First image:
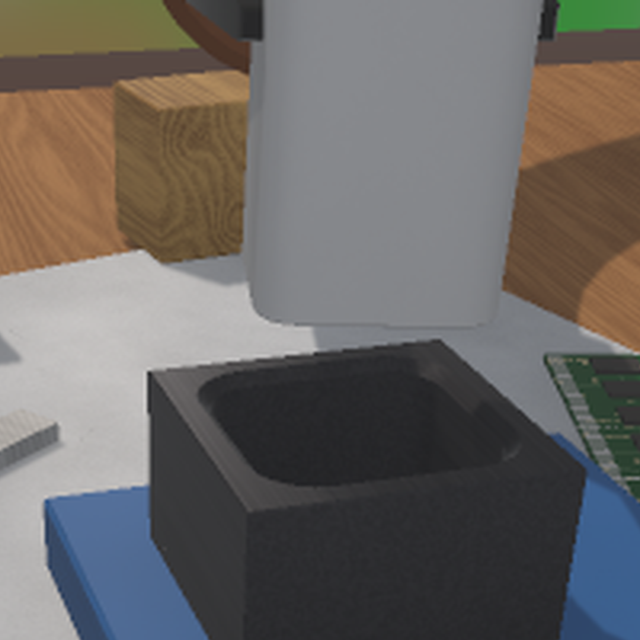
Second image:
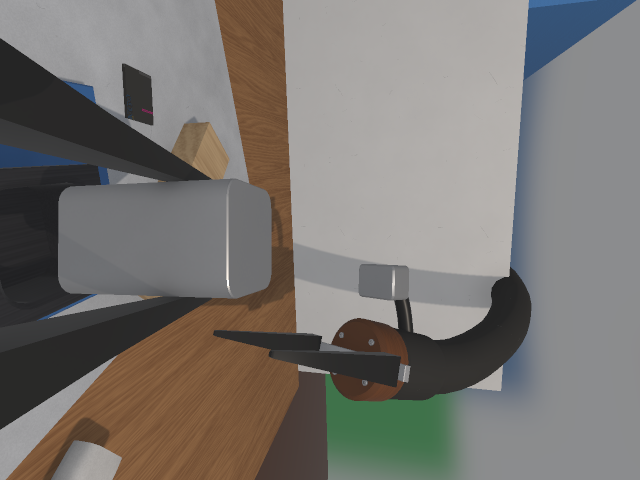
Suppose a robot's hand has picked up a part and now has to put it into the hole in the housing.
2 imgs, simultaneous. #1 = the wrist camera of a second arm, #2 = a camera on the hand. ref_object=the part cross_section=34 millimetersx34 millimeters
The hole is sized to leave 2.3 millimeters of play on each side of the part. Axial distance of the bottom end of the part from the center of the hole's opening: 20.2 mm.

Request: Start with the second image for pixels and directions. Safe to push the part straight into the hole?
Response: No. Roll the part 14.2 degrees counterclockwise, as seen from its tail end. Then slide it straight in.
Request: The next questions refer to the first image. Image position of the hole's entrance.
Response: [354, 415]
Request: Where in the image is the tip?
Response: [364, 284]
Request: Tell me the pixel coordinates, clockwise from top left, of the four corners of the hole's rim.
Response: [196, 380], [421, 355], [527, 454], [275, 487]
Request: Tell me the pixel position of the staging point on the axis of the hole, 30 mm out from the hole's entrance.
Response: [368, 215]
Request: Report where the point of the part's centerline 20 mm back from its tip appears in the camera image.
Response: [378, 139]
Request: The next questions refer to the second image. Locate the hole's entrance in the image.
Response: [54, 239]
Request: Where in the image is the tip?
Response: [102, 240]
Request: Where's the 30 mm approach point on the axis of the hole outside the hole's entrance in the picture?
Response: [126, 240]
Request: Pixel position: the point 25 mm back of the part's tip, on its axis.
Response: [165, 239]
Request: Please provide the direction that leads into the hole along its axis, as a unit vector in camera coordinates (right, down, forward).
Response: [-0.97, -0.01, 0.23]
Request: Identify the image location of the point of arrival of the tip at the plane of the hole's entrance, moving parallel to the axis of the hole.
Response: [54, 239]
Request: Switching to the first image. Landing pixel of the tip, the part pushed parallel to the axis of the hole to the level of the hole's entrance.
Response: [355, 415]
